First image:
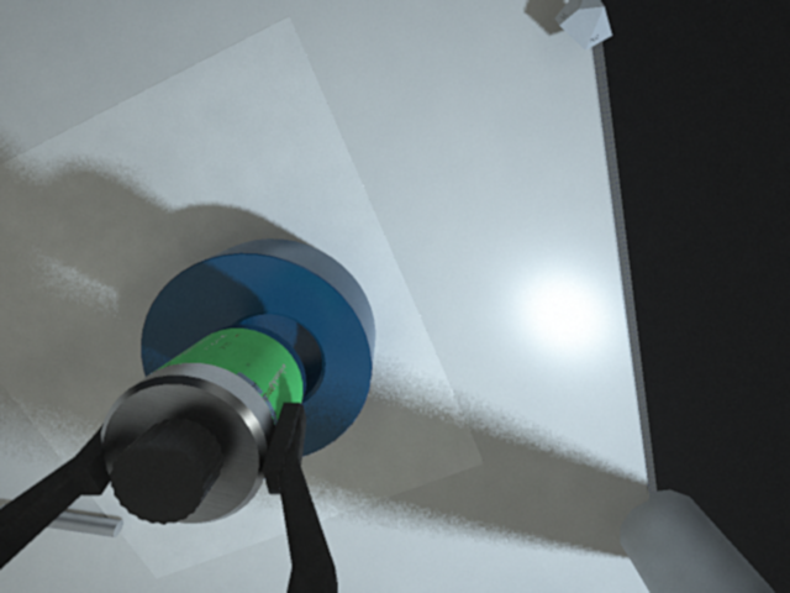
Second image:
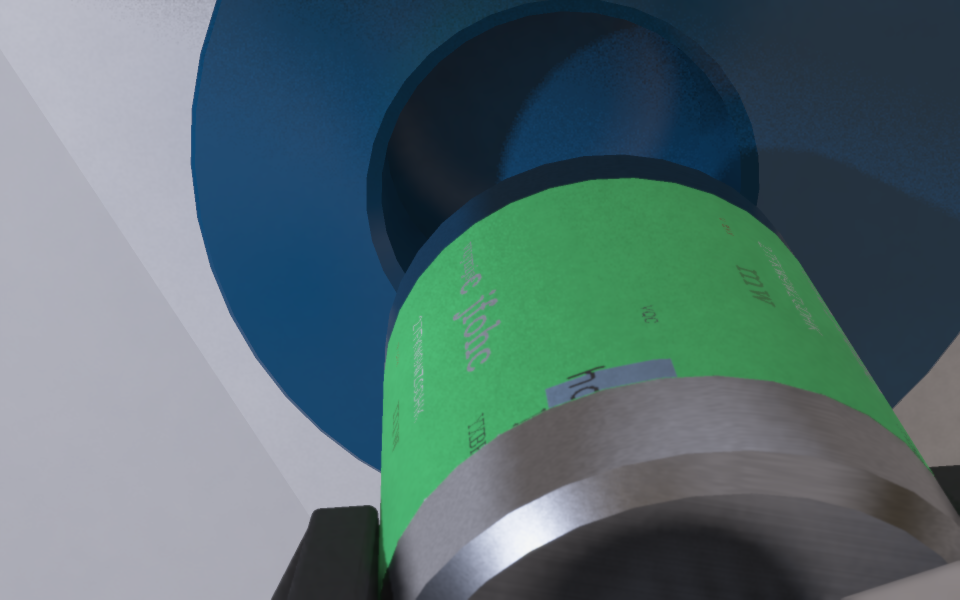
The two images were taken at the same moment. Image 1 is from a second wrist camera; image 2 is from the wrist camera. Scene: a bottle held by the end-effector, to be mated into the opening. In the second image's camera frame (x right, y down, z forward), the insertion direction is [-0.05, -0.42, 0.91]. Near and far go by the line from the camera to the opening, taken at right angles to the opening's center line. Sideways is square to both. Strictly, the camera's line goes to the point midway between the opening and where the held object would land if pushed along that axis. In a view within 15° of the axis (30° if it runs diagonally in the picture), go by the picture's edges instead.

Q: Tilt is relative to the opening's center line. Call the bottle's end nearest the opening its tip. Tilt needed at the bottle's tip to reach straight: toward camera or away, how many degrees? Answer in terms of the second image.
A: Away, 5°
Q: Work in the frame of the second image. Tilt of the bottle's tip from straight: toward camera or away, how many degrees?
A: Toward, 5°
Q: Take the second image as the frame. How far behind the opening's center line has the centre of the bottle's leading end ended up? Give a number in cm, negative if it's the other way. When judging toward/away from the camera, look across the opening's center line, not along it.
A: 0.7
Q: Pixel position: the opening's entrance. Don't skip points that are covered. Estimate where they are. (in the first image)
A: [271, 363]
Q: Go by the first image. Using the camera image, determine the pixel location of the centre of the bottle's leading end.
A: [249, 378]
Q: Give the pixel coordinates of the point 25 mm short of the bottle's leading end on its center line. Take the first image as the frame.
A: [225, 406]
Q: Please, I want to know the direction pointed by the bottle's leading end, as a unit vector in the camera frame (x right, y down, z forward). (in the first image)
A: [0.00, -0.21, 0.98]
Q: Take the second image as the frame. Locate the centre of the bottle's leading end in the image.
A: [594, 342]
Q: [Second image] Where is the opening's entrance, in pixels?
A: [563, 198]
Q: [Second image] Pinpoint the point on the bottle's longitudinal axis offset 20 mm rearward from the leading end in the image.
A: [622, 445]
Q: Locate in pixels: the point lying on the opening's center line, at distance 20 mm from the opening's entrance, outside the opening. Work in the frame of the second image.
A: [582, 254]
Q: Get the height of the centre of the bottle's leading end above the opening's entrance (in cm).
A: 2.9
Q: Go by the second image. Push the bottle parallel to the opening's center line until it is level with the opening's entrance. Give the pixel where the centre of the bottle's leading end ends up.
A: [565, 248]
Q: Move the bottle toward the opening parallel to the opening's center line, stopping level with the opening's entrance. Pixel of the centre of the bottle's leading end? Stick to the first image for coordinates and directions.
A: [269, 349]
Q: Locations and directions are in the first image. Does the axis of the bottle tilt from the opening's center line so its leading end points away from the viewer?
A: Yes
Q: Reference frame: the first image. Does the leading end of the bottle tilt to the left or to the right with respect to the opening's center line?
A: Right
